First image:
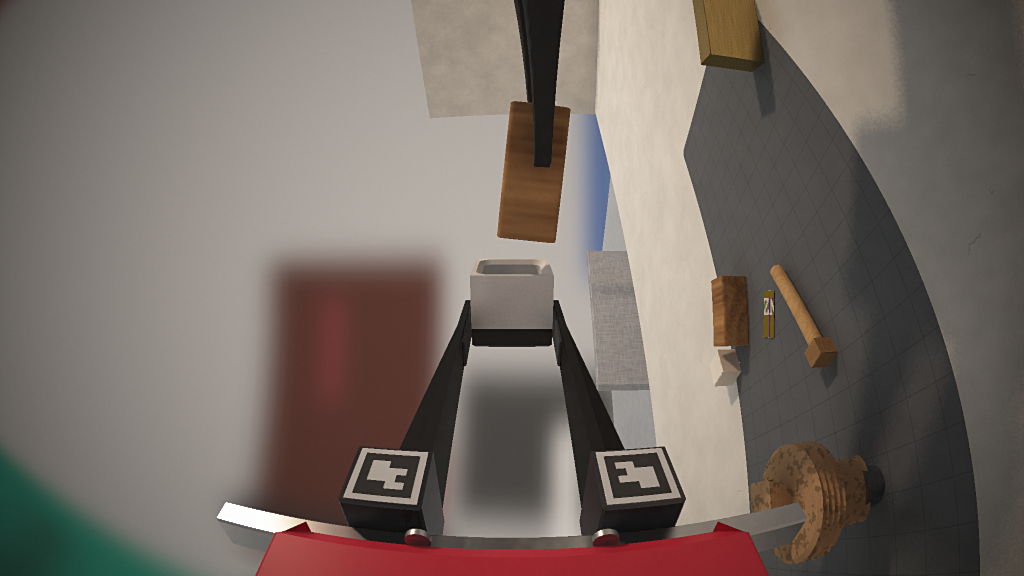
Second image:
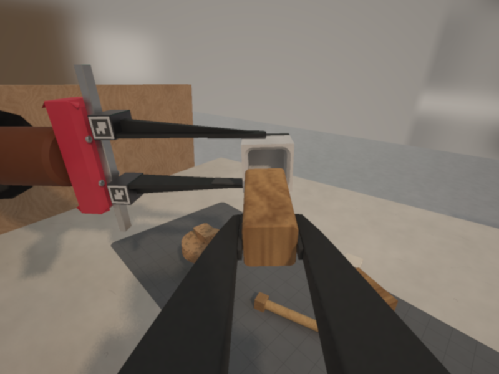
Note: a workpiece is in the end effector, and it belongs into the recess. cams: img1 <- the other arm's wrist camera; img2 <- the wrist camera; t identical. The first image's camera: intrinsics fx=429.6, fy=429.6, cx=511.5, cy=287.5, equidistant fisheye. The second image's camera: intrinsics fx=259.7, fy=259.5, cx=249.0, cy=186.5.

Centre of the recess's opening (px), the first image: [511, 266]
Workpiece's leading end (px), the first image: [525, 236]
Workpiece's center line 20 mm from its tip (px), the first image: [530, 188]
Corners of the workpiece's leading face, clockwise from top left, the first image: [499, 230], [549, 235], [554, 243], [497, 237]
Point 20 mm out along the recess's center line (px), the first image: [511, 219]
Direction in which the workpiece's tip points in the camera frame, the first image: [-0.10, 0.96, 0.25]
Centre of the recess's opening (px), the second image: [267, 169]
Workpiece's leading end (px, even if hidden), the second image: [264, 185]
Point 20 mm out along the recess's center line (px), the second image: [268, 181]
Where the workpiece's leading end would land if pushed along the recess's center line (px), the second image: [264, 177]
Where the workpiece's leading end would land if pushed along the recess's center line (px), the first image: [525, 267]

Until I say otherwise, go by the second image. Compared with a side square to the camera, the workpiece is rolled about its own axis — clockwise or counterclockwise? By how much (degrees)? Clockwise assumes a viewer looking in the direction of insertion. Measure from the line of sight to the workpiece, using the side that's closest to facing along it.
4 deg clockwise

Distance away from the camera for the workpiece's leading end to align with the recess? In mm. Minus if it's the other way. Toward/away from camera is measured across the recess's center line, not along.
-5.4

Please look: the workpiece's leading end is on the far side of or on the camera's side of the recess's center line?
Far side

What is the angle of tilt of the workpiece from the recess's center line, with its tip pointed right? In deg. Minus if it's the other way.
0

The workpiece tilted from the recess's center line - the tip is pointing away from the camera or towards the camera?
Towards

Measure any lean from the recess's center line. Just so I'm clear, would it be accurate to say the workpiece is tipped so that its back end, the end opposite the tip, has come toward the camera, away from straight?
No

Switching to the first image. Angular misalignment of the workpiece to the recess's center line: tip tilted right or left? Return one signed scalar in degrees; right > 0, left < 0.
-6

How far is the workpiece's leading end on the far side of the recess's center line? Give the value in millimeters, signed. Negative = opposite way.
-2.1

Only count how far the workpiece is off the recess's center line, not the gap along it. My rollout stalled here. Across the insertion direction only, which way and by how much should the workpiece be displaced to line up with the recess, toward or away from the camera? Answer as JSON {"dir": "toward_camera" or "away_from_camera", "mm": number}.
{"dir": "away_from_camera", "mm": 2.1}
